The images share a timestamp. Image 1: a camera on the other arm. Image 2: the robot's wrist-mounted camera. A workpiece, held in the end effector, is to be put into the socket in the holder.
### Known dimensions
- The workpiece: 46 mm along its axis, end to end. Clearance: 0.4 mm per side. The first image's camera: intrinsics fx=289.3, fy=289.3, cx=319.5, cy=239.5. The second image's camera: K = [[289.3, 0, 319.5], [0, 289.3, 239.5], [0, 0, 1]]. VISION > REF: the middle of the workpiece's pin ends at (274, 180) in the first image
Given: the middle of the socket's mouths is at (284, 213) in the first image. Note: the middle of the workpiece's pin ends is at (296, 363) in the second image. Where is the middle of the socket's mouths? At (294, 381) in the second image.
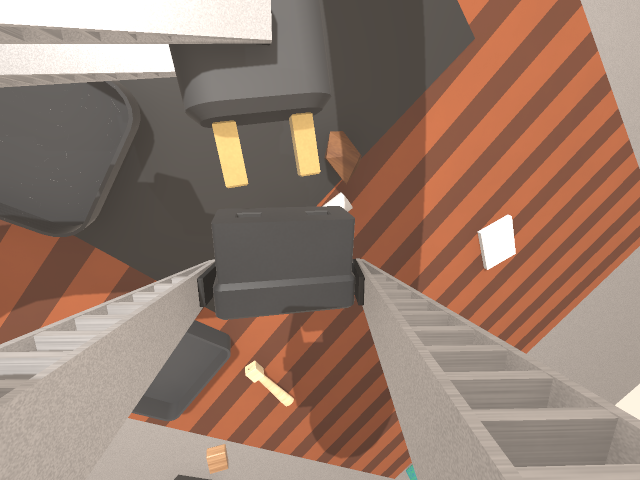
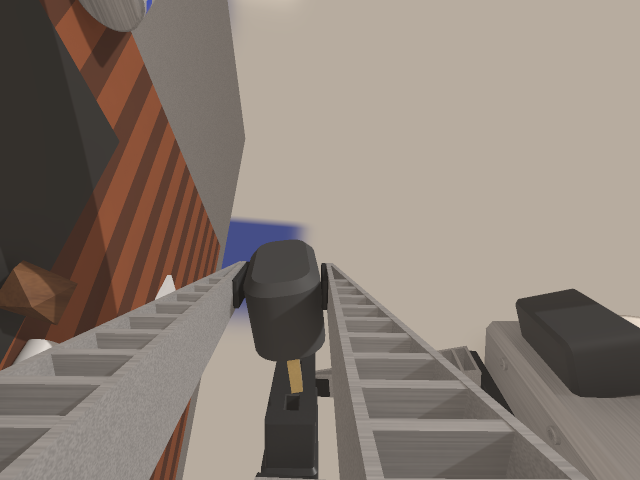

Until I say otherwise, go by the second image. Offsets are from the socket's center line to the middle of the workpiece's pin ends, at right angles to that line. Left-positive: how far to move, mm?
0.8 mm

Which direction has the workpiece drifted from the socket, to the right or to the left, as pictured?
It has drifted to the right.

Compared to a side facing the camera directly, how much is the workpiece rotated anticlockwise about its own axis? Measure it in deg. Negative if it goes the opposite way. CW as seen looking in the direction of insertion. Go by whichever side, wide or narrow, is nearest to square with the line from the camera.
-4

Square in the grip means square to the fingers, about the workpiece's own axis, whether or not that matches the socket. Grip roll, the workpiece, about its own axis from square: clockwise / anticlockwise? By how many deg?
6° anticlockwise

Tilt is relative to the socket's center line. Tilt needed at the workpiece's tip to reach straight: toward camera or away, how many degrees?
Toward, 8°

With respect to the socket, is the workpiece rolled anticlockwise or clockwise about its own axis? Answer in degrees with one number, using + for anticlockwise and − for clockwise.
+5

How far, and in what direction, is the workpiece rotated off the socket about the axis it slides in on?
5 degrees counterclockwise

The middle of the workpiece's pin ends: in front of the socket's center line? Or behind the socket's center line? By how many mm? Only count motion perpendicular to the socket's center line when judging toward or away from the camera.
2.9 mm in front

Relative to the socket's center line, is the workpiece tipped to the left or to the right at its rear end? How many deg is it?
7° left

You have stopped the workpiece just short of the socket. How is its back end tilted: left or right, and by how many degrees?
Left, 7°
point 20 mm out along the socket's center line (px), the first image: (283, 148)
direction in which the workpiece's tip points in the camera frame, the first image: [0.14, 0.96, 0.26]
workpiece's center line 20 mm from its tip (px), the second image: (290, 321)
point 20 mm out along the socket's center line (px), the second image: (294, 338)
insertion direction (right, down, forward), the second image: [-0.03, 0.98, 0.22]
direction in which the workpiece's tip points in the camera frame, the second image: [0.08, 0.93, 0.36]
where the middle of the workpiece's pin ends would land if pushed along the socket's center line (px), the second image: (295, 386)
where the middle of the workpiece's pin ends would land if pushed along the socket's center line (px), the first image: (275, 214)
